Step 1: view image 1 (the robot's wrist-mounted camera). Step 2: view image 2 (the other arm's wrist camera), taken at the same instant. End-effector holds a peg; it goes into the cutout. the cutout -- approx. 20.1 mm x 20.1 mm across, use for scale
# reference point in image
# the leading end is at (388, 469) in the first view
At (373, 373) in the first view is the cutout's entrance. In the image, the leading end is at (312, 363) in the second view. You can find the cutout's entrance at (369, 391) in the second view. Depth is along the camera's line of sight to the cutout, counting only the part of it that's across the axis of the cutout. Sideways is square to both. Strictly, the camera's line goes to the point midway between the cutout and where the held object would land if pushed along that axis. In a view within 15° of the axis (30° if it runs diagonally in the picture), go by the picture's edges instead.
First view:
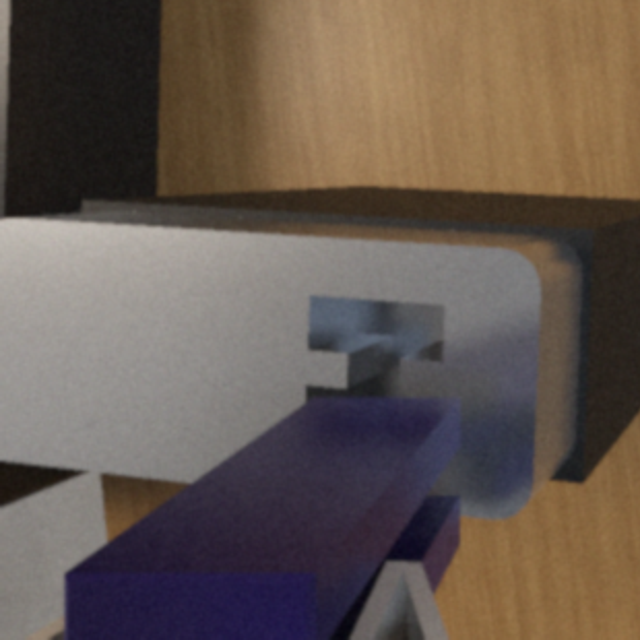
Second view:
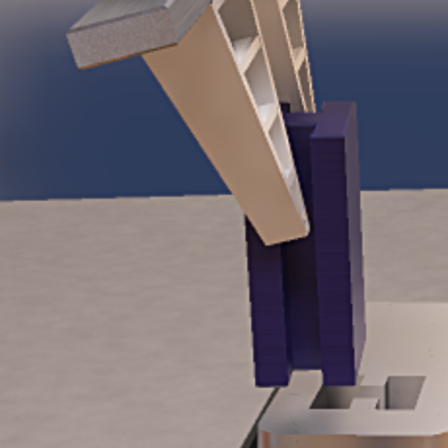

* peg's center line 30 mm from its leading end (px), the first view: (294, 578)
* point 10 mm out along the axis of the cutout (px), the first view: (333, 391)
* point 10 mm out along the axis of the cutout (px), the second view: (368, 341)
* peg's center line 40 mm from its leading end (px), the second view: (302, 167)
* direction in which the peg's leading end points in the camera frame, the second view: [0.01, 0.97, 0.26]
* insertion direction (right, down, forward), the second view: [0.00, 1.00, 0.07]
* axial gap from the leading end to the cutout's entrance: 7.6 mm
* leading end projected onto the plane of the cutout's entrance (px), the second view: (313, 402)
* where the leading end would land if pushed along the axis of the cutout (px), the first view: (415, 450)
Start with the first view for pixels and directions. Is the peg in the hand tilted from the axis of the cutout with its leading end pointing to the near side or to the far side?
far side
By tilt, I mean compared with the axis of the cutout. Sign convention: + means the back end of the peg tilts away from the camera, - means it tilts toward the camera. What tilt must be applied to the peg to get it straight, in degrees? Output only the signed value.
+9
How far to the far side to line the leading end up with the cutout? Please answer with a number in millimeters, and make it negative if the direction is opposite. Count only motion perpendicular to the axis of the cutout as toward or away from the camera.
0.4
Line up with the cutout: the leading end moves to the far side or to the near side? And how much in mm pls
far side, 0.4 mm
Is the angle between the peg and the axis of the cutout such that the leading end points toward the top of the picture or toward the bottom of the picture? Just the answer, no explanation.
up
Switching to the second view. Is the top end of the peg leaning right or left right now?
Left
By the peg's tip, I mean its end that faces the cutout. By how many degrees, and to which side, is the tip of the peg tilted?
2° to the right
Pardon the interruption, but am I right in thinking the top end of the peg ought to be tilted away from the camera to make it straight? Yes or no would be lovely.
Yes
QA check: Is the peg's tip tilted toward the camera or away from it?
The tip is tilted 11° away from the camera.
